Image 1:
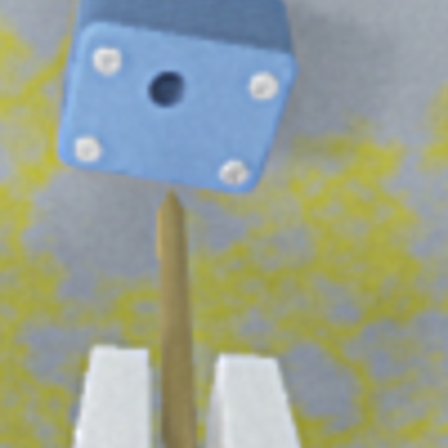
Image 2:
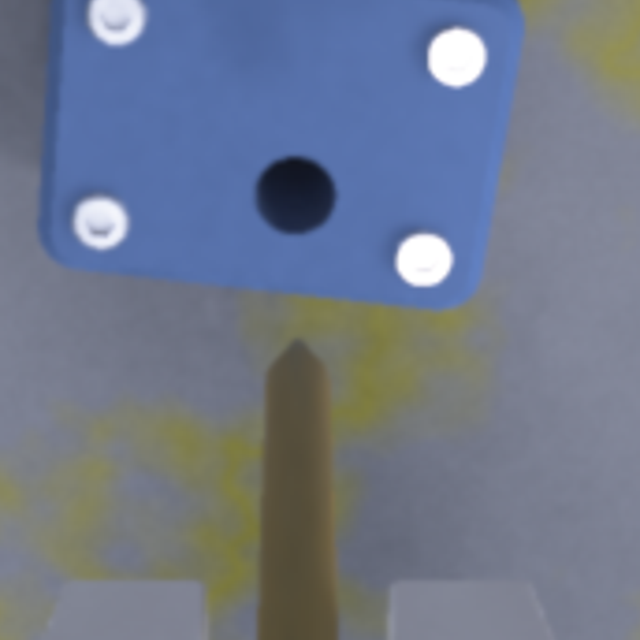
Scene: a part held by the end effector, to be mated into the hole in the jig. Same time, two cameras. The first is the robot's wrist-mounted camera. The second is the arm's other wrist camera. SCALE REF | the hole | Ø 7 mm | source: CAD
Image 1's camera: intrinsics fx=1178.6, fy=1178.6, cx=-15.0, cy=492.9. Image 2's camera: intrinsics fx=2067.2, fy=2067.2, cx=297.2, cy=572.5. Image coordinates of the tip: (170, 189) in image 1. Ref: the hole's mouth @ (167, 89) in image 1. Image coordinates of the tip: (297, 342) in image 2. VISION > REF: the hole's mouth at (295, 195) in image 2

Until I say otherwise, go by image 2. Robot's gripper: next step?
It's lined up and straight, so guide it straight in.
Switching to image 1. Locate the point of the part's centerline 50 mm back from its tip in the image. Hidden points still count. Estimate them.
(178, 405)
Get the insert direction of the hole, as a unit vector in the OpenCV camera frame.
[0.08, -0.74, 0.67]
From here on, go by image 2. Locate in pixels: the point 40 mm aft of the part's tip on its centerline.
(297, 631)
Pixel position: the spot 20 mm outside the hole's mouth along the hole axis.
(294, 285)
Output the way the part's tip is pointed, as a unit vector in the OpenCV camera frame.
[0.00, -0.49, 0.87]
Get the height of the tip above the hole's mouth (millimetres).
31.4 mm
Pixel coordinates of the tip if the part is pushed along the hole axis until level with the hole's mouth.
(297, 193)
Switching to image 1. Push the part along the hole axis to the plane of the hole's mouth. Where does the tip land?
(166, 90)
